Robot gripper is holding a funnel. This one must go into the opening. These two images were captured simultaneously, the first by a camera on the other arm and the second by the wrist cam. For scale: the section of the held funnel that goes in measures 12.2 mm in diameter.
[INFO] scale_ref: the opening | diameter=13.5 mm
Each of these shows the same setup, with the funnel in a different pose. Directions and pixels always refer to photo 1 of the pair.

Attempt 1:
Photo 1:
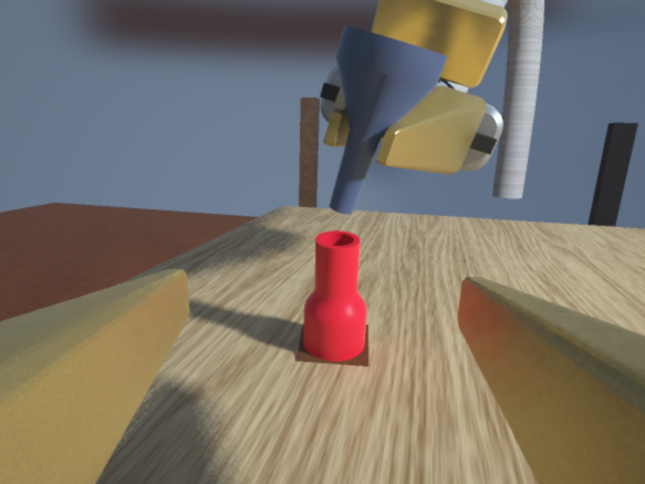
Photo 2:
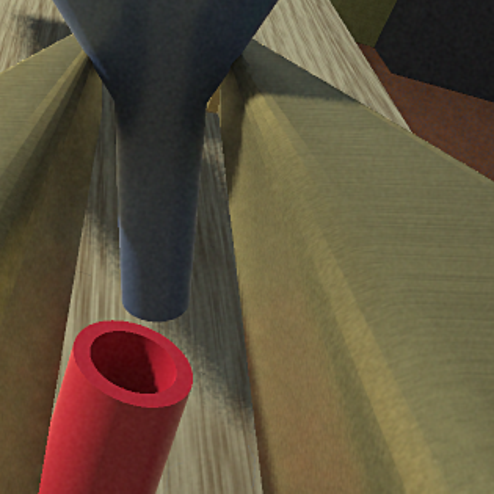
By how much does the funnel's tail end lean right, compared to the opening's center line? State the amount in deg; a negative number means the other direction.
15
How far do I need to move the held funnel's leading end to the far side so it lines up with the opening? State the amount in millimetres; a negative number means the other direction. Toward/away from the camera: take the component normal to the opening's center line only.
-2
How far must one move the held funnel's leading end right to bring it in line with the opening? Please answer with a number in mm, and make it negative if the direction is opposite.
-1
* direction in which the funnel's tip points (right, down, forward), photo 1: [-0.26, 0.85, 0.45]
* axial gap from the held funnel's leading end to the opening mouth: 12 mm

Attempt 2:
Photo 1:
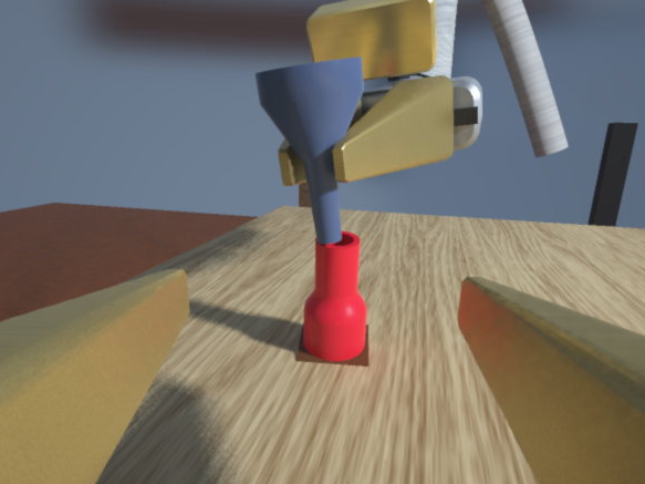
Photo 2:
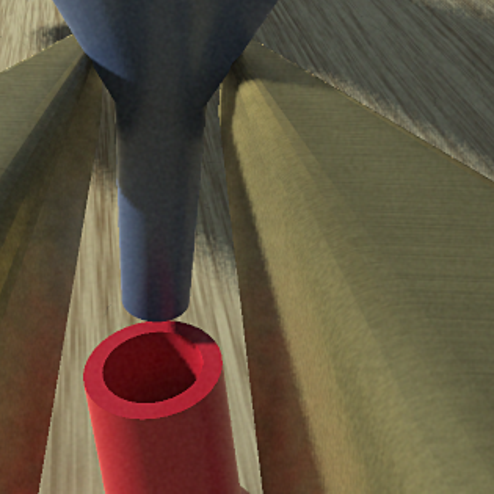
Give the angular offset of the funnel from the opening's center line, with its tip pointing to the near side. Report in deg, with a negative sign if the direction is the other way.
5
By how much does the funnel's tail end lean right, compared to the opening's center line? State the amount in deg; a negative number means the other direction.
-8
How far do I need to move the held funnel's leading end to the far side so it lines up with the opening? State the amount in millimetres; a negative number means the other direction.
9
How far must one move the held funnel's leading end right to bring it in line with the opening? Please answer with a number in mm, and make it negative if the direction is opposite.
3
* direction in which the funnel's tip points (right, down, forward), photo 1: [0.14, 0.92, 0.37]
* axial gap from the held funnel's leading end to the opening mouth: 4 mm
